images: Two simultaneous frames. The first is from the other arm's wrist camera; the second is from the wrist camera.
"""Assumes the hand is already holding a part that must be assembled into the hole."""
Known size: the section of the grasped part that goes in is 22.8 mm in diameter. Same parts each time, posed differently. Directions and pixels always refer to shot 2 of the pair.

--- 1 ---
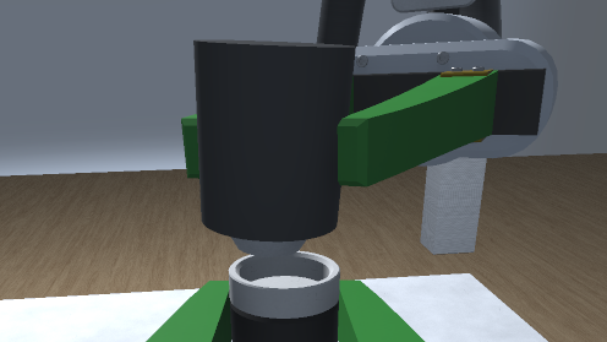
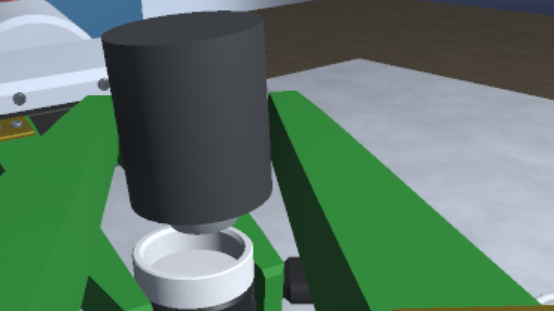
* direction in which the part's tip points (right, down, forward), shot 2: [0.11, 0.94, 0.34]

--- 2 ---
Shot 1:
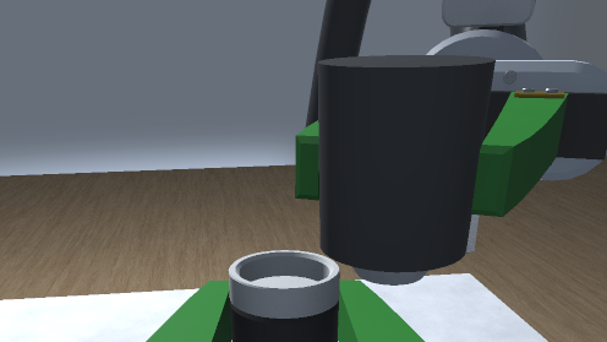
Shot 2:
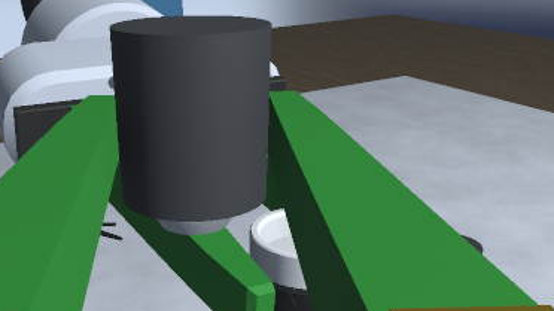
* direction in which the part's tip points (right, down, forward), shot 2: [0.02, 0.96, 0.28]
